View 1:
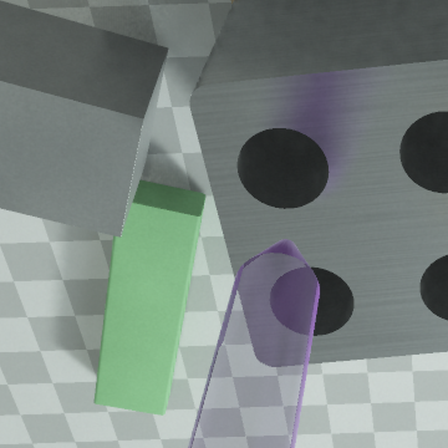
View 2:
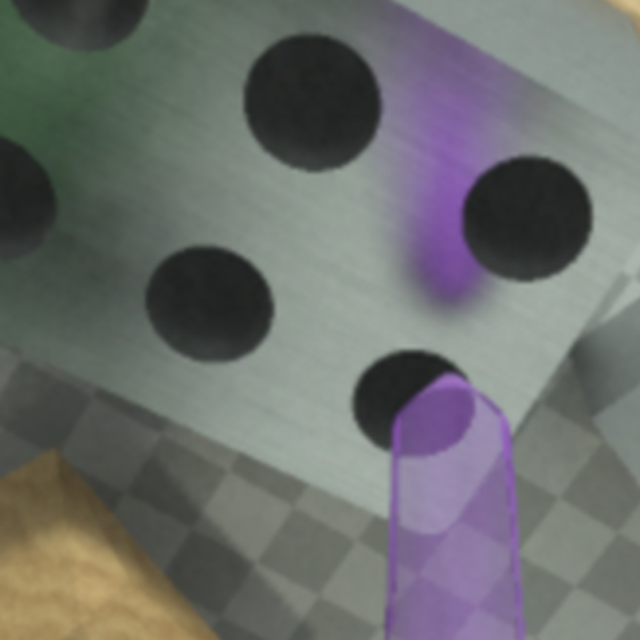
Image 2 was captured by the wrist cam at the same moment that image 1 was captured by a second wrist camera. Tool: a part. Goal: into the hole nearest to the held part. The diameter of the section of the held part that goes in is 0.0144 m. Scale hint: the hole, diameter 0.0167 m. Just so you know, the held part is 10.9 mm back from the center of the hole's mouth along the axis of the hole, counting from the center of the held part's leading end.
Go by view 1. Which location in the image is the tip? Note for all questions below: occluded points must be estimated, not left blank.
[286, 247]
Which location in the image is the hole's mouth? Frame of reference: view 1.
[283, 169]
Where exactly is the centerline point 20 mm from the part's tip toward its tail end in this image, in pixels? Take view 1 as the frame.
[271, 312]
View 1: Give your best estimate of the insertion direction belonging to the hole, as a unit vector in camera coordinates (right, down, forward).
[-0.01, -0.56, 0.83]
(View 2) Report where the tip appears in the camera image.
[451, 387]
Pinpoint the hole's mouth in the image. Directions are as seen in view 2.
[413, 404]
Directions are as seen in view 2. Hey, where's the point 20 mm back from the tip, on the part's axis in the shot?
[452, 471]
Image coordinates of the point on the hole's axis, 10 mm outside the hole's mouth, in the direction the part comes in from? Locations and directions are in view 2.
[412, 443]
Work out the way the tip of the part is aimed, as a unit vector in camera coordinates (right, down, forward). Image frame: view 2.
[-0.01, -0.65, 0.76]
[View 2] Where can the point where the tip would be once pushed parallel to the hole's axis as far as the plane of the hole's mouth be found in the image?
[450, 346]
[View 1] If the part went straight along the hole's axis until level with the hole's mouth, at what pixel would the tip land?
[292, 216]
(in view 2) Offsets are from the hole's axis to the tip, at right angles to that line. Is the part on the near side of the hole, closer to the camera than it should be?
Yes
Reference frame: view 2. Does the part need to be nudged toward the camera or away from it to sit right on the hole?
Away from it
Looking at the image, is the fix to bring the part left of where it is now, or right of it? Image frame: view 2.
The fix is to bring it left.
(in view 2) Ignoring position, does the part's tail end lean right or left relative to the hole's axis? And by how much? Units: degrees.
0°
